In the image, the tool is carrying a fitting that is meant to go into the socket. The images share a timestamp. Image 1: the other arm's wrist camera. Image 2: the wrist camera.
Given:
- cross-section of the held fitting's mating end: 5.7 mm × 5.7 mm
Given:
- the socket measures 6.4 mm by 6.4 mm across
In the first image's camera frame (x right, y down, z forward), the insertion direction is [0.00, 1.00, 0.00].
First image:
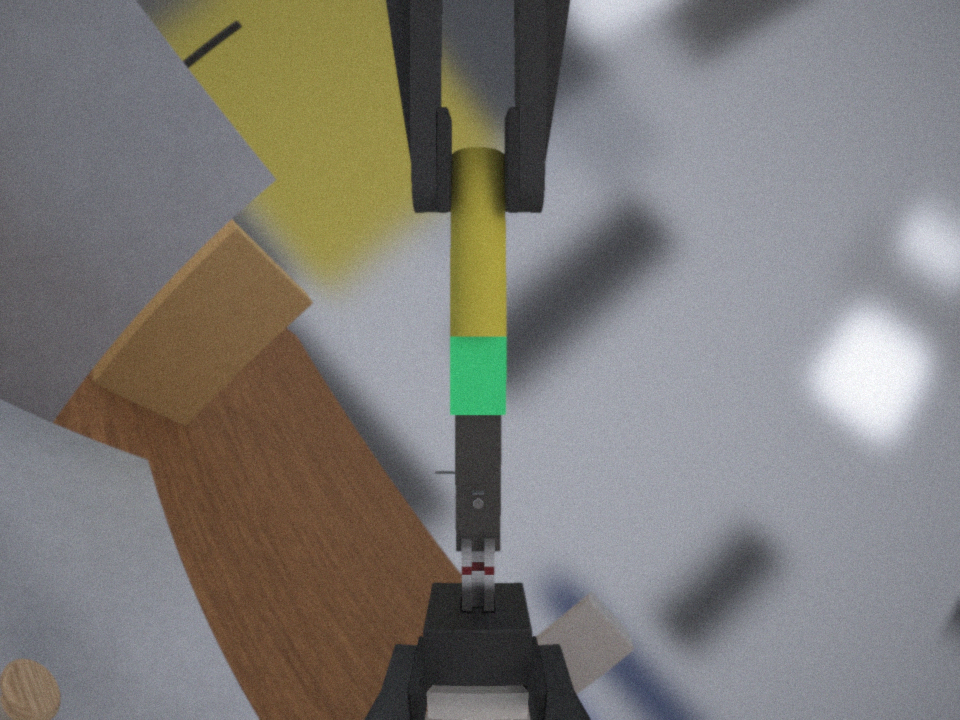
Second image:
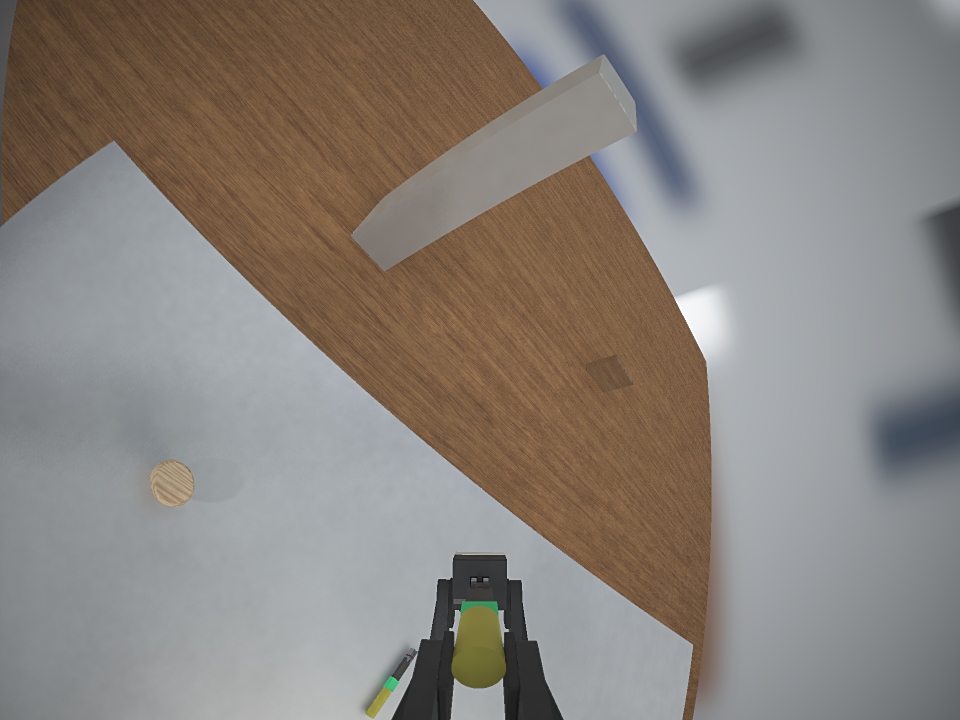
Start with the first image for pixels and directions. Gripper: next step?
It's lined up and straight, so push it straight in.
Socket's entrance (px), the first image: (477, 604)
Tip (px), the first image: (478, 603)
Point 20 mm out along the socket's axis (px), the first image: (477, 506)
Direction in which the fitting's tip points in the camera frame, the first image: [0.00, 1.00, 0.00]
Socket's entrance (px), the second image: (479, 585)
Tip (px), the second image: (479, 585)
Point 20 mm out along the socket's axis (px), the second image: (479, 597)
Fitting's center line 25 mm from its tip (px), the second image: (479, 601)
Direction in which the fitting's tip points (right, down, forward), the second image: [0.01, 0.30, 0.95]
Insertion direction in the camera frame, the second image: [0.01, 0.30, 0.95]
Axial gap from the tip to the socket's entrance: 0.000 m
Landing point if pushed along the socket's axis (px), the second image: (479, 585)
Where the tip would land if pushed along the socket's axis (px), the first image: (478, 604)
